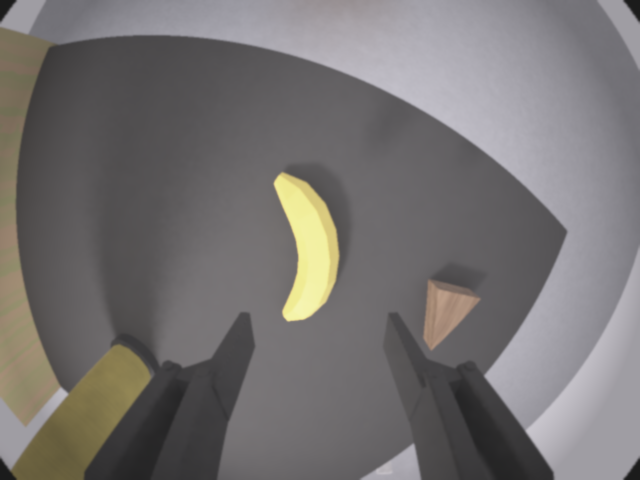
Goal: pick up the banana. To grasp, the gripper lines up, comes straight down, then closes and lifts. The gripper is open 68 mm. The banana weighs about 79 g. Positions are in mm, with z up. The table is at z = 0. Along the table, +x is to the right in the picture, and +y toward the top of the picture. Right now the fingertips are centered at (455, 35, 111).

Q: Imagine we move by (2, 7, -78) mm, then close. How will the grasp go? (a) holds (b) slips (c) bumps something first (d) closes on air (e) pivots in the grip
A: d

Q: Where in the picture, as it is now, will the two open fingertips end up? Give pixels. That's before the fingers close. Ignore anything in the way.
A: (279, 264) and (364, 264)

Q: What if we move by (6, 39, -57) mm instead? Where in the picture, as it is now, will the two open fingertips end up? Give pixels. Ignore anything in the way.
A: (276, 230) and (377, 230)

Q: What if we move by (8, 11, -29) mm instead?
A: (275, 287) and (389, 286)

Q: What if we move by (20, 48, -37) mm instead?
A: (294, 223) and (408, 224)

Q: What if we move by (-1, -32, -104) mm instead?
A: (282, 293) and (354, 293)
